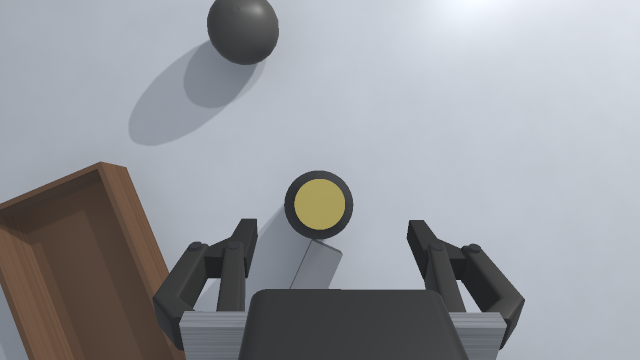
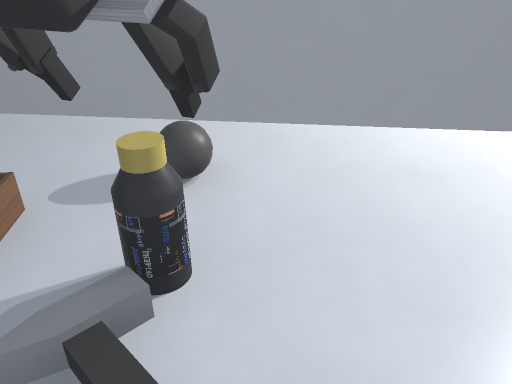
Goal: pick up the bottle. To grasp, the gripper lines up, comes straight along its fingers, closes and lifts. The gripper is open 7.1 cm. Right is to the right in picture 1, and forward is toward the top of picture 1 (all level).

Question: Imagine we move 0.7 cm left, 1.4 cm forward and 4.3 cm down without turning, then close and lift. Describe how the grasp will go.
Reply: It's held firmly, and lifts cleanly.
